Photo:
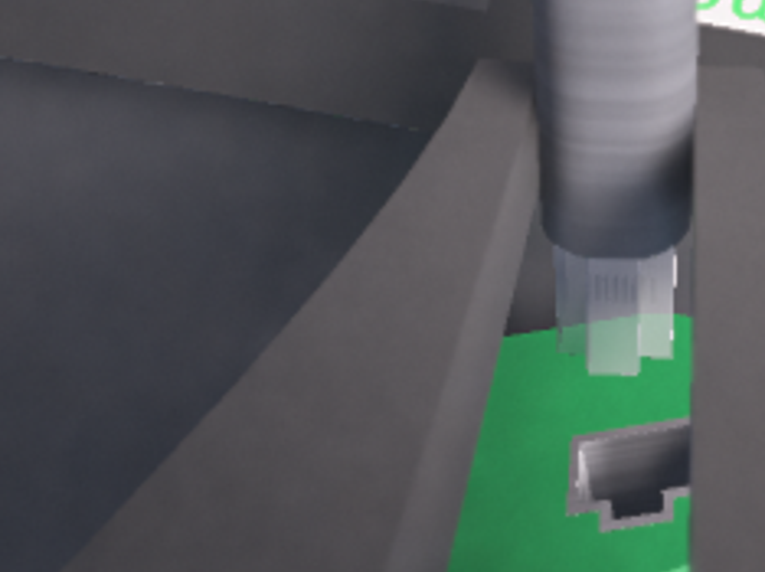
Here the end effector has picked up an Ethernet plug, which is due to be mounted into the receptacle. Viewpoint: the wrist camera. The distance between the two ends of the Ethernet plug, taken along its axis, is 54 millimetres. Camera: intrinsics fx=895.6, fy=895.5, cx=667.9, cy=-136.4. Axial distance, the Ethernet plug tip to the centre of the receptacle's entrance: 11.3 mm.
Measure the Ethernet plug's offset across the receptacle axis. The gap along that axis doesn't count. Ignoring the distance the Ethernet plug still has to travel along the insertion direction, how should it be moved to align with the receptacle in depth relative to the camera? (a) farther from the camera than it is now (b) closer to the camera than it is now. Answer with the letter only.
b

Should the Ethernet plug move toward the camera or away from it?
toward

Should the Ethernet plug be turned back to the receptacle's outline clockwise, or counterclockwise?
counterclockwise

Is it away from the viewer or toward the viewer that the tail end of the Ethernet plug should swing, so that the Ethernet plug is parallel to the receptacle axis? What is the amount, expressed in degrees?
Away, 6 degrees

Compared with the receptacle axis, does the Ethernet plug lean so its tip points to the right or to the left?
Left

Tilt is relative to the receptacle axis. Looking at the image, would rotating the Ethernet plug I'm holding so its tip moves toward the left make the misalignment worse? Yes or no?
Yes

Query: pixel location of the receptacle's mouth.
[635, 463]

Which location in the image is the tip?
[617, 330]

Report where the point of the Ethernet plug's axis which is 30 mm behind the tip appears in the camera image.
[616, 86]

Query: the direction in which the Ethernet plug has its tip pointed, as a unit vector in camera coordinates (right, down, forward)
[-0.02, 0.94, 0.34]

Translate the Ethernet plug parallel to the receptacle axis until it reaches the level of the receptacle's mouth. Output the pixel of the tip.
[635, 415]

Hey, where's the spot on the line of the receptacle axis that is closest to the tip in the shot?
[617, 374]

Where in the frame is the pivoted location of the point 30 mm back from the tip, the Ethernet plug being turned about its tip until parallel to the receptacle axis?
[564, 76]
